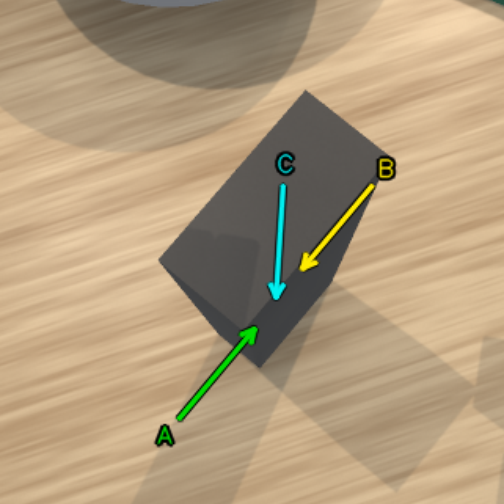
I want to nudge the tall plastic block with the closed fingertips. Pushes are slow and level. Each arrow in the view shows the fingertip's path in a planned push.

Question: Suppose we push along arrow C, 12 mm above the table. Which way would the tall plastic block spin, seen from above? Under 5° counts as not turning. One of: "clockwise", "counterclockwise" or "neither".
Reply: clockwise
